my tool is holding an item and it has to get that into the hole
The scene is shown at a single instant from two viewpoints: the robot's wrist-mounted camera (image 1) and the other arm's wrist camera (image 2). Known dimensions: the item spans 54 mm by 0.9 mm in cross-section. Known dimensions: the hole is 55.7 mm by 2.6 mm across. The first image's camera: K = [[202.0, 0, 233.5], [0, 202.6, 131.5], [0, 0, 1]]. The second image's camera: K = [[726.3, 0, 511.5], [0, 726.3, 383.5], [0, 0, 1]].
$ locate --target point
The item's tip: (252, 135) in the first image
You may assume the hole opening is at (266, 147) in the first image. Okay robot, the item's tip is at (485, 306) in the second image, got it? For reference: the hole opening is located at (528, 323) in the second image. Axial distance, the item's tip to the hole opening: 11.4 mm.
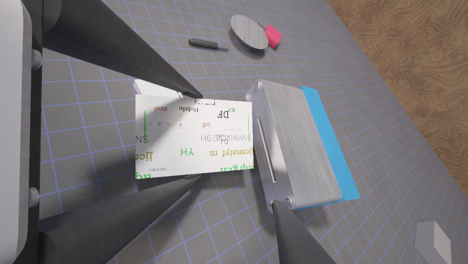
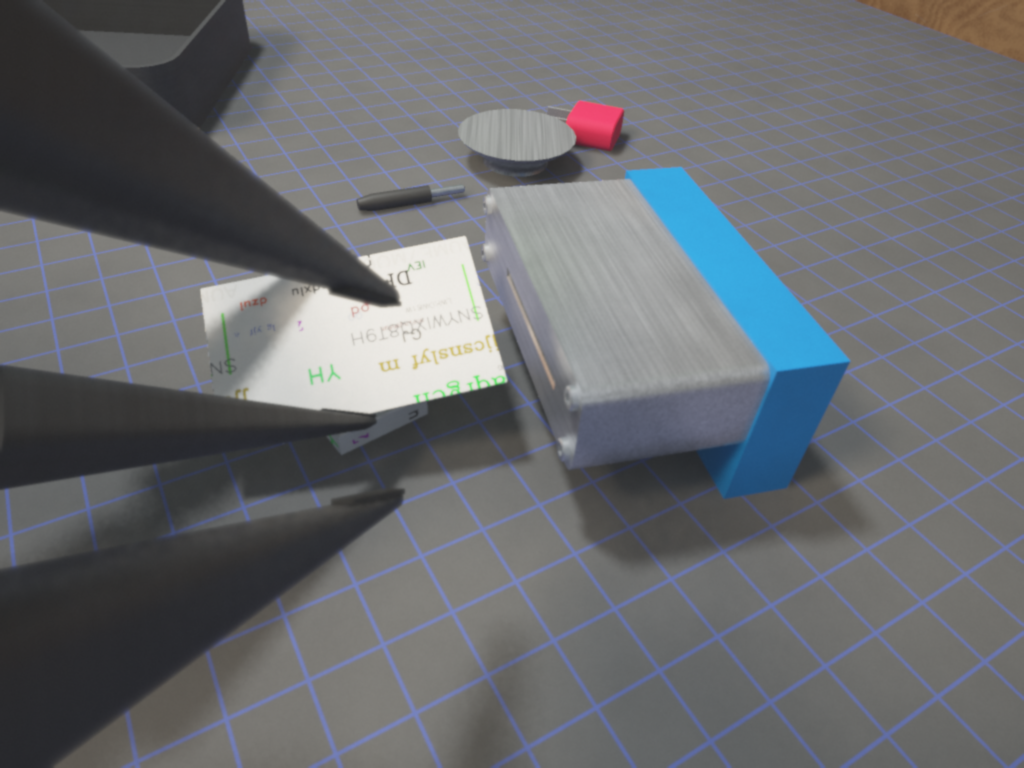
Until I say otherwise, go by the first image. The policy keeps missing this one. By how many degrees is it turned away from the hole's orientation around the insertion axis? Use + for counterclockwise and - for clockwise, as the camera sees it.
-23°
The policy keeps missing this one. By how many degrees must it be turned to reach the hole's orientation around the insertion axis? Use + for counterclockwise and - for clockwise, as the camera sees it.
23°
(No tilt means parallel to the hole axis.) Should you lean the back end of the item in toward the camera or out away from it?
toward
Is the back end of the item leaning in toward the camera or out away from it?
away
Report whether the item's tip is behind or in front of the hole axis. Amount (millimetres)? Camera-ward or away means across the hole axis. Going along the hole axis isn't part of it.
4.4 mm behind
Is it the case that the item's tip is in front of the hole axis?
No
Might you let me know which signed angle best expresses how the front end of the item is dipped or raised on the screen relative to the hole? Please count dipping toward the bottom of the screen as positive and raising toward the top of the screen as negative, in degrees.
-4°
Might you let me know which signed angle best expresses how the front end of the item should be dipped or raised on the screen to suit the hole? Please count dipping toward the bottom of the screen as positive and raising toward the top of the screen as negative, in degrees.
+4°
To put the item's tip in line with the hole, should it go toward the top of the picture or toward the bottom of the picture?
Down
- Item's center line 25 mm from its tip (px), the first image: (224, 135)
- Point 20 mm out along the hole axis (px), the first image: (246, 147)
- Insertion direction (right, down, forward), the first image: [0.86, 0.06, 0.51]
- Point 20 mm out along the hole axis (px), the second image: (465, 330)
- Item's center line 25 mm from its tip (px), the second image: (408, 322)
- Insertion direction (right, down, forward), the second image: [0.97, -0.12, 0.22]
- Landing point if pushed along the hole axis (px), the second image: (520, 302)
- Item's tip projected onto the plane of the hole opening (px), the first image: (263, 135)
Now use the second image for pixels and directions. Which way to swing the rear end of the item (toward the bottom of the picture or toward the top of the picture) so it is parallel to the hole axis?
Up
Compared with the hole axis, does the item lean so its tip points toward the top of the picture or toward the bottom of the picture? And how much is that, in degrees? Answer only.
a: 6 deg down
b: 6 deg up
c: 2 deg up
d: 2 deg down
b
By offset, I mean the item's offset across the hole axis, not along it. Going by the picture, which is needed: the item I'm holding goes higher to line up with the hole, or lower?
lower
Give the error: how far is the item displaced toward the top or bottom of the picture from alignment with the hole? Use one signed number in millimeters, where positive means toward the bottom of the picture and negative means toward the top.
-6.8 mm
